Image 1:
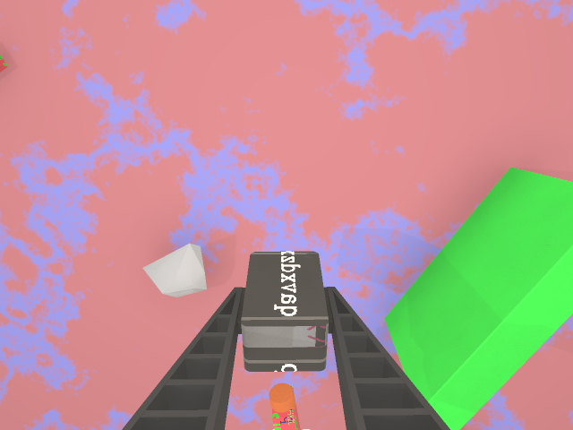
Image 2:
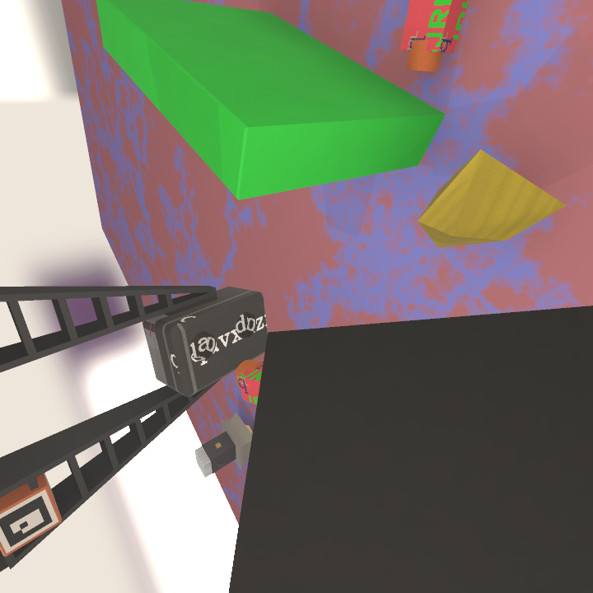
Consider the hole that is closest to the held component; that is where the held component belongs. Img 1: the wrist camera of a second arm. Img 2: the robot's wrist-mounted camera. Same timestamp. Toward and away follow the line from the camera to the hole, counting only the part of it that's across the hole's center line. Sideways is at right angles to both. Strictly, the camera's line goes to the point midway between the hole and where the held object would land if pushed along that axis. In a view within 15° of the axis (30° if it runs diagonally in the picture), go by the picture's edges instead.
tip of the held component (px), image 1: (281, 392)
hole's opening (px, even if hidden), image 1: (294, 352)
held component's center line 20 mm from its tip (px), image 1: (286, 422)
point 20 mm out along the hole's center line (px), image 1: (294, 385)
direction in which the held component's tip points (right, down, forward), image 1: [-0.13, -0.89, -0.44]
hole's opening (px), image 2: (203, 346)
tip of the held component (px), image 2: (246, 374)
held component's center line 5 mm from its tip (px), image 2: (255, 376)
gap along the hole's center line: 25.1 mm
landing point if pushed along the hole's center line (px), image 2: (206, 357)
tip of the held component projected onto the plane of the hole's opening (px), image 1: (280, 351)

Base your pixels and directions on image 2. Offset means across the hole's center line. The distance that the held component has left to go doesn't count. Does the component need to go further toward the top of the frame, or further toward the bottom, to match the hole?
Further toward the top

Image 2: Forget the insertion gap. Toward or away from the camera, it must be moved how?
Toward the camera

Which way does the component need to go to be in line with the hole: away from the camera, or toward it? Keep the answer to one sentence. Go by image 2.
It needs to go toward the camera.

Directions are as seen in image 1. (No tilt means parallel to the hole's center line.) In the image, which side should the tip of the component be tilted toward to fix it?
Right

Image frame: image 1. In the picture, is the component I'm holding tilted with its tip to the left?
Yes
